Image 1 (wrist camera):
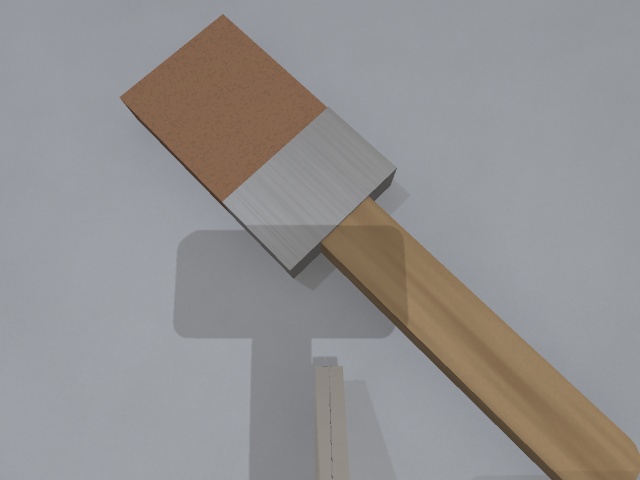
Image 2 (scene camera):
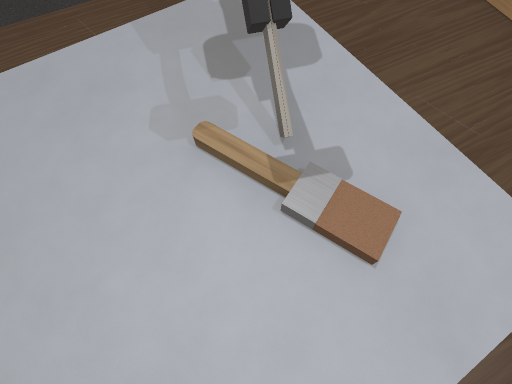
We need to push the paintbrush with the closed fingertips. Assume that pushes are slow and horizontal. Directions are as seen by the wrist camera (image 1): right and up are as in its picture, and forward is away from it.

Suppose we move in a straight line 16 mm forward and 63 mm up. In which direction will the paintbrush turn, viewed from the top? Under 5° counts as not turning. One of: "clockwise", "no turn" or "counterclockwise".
no turn

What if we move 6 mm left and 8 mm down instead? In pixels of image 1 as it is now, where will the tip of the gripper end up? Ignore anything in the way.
[306, 416]

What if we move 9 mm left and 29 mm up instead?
[294, 266]
